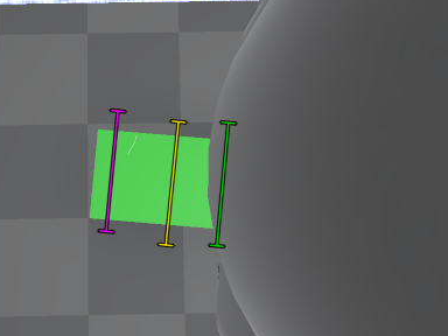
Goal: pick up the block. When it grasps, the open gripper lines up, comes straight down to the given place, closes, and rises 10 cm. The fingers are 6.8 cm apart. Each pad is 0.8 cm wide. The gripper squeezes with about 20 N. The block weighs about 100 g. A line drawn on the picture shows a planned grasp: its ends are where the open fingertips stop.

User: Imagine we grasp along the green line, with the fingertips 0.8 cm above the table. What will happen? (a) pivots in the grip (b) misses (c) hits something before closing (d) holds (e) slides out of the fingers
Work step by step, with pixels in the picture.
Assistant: Open fingertips: (216, 245) and (228, 122)
Way in: clear.
The fingers overlap it by 2.5 cm from their tips.
Width at the pads: 4.2 cm
Once gripped, the pads press on it head-on.
Weight: about 100 g
Center of mass: (172, 180), 2.8 cm horizontally from the middle of where it's gripped
The pads can hold that.
Answer: d
